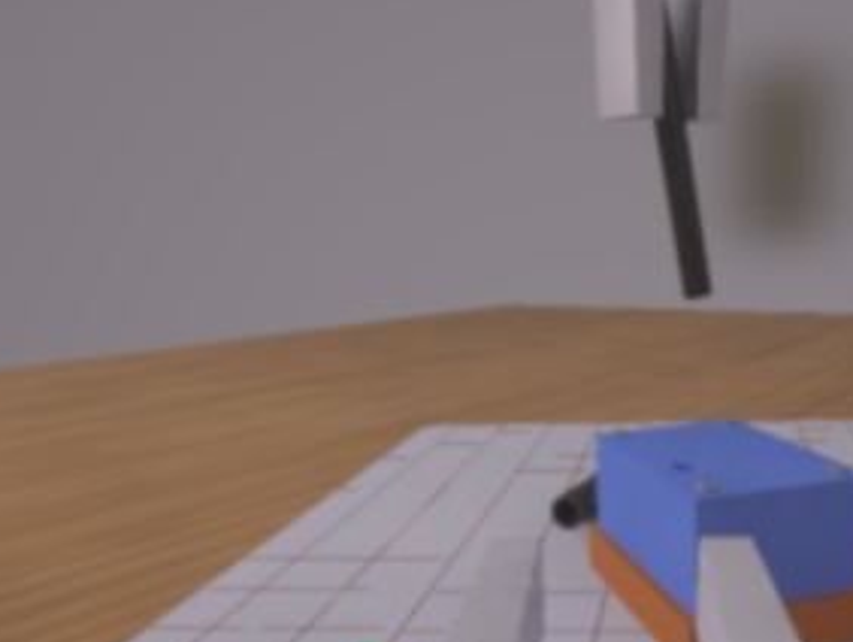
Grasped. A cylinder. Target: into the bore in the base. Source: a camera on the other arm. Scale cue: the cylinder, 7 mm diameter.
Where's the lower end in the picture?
(698, 296)
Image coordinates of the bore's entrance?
(686, 466)
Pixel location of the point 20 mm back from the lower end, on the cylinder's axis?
(683, 206)
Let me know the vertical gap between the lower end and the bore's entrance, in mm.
40
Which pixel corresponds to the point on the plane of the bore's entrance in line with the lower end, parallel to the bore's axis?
(698, 463)
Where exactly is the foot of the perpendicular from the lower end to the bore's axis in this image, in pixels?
(686, 297)
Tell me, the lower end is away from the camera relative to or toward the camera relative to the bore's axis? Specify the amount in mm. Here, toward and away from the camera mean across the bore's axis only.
Hard to tell from this view: somewhere between 7 mm toward and 6 mm away. A closer look or another angle would help.
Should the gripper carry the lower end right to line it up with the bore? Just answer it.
no
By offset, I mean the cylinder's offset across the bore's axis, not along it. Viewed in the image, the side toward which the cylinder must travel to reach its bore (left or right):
Left
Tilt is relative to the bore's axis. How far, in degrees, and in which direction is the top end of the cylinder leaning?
10° to the left
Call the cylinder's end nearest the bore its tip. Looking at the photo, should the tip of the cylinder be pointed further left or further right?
It should be pointed further left.
